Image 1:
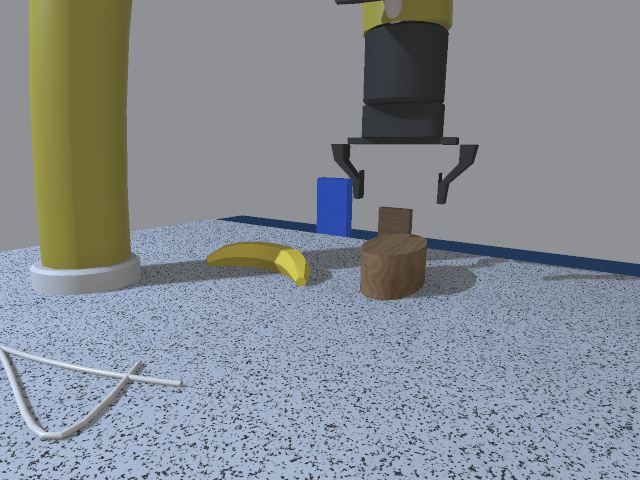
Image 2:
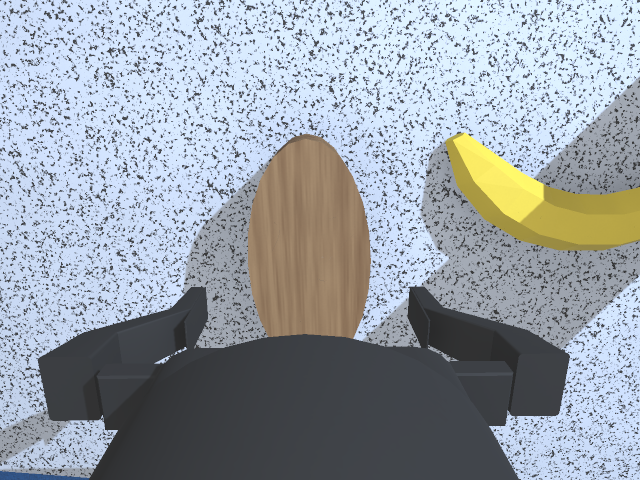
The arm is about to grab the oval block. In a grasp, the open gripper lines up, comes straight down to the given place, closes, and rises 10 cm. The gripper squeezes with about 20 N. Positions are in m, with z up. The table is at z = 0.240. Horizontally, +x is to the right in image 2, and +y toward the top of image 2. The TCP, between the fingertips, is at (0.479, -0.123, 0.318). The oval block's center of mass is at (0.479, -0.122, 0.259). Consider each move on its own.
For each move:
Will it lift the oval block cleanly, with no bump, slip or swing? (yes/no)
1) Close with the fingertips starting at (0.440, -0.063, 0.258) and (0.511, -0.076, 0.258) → no
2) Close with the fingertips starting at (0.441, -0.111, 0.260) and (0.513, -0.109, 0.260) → yes
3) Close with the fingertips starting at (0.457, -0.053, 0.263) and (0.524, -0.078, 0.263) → no
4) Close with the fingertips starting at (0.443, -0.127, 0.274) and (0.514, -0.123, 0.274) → yes
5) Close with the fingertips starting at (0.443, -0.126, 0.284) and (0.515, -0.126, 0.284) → no
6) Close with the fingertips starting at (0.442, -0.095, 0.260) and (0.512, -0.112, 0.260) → yes
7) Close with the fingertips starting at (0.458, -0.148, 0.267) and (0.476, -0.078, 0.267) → no
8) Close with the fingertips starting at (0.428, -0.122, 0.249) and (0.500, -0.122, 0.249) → no
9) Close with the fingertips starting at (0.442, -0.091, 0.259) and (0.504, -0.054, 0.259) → no
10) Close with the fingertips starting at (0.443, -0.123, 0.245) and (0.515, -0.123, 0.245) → yes
